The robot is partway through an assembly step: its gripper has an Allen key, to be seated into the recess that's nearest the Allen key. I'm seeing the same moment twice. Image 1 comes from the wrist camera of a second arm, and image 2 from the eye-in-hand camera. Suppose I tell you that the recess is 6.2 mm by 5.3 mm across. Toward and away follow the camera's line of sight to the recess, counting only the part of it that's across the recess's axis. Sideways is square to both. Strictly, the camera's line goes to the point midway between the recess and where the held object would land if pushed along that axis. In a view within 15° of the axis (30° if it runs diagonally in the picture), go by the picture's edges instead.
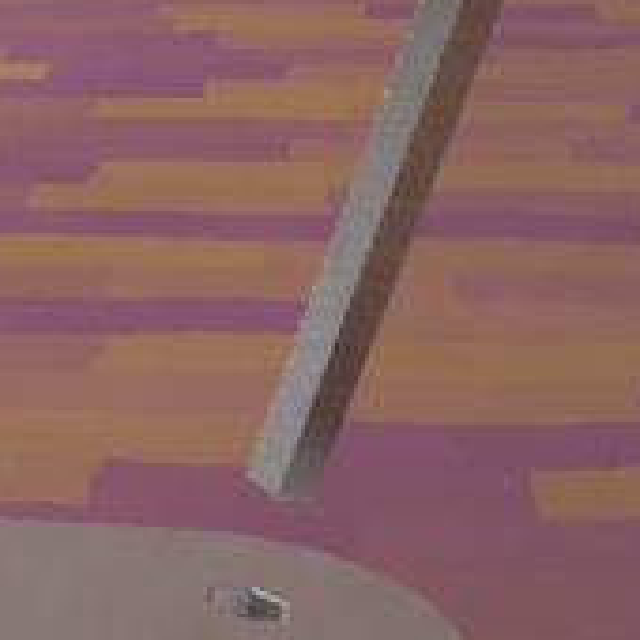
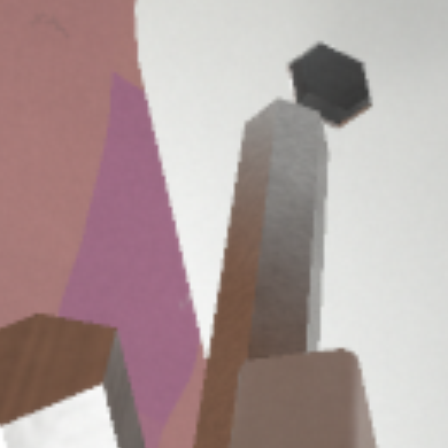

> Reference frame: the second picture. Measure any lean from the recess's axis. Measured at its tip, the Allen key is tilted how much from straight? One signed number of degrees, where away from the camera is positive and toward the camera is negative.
+11°
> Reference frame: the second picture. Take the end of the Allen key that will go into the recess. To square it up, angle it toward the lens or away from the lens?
Toward the lens
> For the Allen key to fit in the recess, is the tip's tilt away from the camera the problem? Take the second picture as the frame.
Yes
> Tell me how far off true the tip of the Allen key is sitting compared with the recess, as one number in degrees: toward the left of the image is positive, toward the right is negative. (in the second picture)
12°
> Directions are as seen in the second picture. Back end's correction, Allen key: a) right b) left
b
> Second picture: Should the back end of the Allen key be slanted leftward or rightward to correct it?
It should be slanted leftward.
